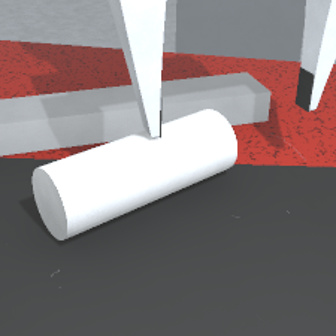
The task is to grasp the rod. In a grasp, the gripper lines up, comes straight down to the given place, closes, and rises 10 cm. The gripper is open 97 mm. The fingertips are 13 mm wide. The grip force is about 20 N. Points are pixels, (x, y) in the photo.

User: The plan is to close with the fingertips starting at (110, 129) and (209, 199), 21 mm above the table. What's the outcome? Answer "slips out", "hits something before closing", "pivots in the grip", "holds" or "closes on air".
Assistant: holds
